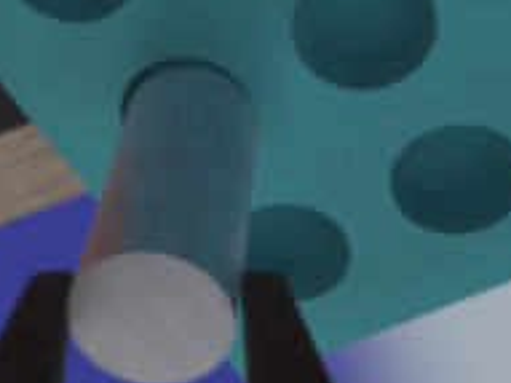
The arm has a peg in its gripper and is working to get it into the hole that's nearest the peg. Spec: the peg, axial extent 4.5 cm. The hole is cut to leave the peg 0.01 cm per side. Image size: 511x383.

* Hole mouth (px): (186, 116)
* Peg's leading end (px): (192, 128)
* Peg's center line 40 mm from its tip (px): (156, 294)
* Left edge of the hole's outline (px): (120, 102)
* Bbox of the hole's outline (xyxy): [120, 57, 253, 172]
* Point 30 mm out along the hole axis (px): (159, 240)
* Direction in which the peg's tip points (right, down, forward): [0.12, -0.58, 0.80]
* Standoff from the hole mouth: 2.8 mm
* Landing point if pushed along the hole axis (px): (194, 117)
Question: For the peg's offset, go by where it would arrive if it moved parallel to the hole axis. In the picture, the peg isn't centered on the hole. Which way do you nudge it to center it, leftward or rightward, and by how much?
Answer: Leftward, 1.1 mm
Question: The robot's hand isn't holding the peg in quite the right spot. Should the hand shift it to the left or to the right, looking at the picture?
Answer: It should shift it to the left.
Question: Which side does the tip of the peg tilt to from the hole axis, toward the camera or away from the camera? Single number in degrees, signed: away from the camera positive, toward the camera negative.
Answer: 2.8
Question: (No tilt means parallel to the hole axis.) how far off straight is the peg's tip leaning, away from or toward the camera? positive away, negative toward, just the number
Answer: +2.8°
